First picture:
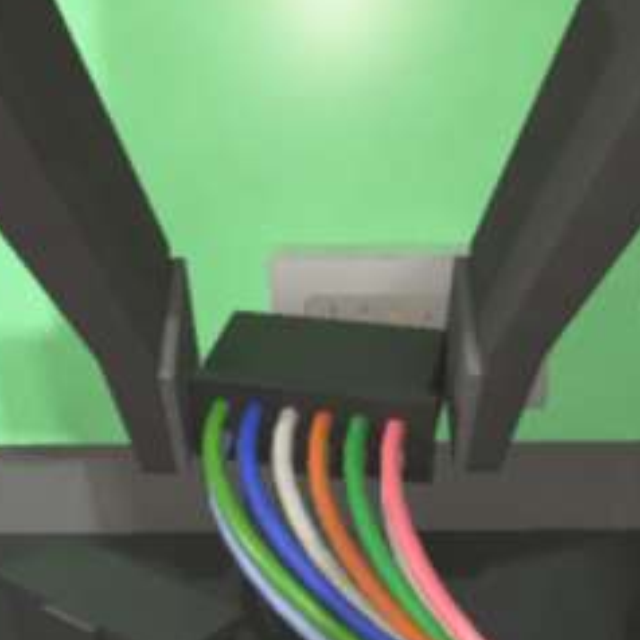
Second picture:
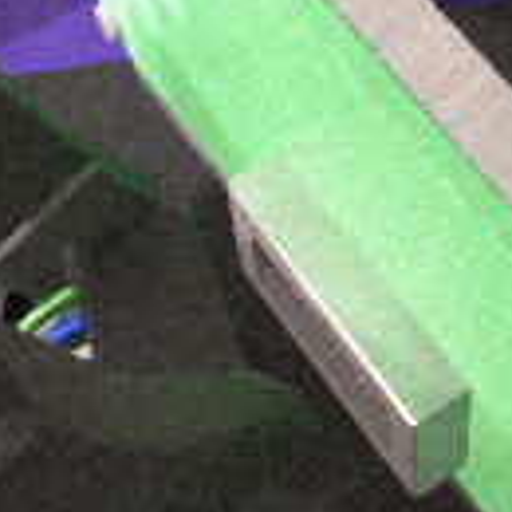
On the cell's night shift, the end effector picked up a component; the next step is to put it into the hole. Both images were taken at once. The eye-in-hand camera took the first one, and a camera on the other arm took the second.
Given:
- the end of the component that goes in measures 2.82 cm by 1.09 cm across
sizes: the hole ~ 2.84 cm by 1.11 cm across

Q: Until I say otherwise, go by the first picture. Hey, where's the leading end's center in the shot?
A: [339, 355]
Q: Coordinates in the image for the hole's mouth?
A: [412, 336]
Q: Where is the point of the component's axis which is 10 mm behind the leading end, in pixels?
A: [321, 399]
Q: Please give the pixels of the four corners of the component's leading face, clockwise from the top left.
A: [231, 307], [450, 328], [445, 402], [239, 380]
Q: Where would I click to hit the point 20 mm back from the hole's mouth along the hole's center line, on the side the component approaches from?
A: [426, 387]
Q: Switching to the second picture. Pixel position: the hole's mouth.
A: [319, 340]
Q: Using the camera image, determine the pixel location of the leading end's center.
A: [235, 307]
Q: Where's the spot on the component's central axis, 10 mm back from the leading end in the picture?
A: [160, 343]
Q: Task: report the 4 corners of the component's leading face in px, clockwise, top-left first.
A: [184, 194], [213, 230], [287, 424], [260, 395]
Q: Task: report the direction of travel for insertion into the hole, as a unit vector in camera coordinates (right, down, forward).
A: [0.82, -0.48, 0.31]
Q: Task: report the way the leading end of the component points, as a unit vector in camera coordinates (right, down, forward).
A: [0.90, -0.43, -0.02]
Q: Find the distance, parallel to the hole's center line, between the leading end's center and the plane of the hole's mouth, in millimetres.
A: 5.6 mm
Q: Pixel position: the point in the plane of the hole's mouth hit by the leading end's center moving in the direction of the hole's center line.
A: [274, 283]
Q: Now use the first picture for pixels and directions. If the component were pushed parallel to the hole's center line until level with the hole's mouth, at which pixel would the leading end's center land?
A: [338, 342]
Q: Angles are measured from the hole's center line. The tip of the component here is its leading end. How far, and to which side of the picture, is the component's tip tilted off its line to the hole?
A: 16° to the right
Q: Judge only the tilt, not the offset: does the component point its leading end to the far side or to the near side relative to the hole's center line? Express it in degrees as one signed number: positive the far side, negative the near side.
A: -12
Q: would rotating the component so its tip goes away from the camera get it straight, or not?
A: yes
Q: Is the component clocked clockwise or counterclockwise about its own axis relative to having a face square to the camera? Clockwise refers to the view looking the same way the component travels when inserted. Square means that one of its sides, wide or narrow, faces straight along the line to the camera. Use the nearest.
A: counterclockwise
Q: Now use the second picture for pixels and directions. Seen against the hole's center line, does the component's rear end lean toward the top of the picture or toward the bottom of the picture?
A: up
